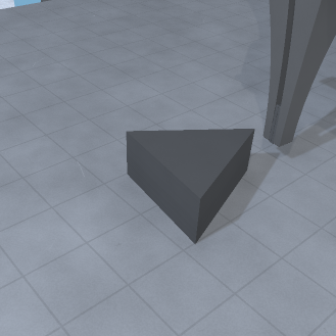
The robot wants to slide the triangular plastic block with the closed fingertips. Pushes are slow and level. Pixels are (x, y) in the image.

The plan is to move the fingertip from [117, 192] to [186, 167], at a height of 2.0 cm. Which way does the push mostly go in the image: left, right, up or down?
right

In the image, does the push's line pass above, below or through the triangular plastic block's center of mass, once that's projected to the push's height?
Through it

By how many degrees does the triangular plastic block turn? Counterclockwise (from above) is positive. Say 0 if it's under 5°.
0
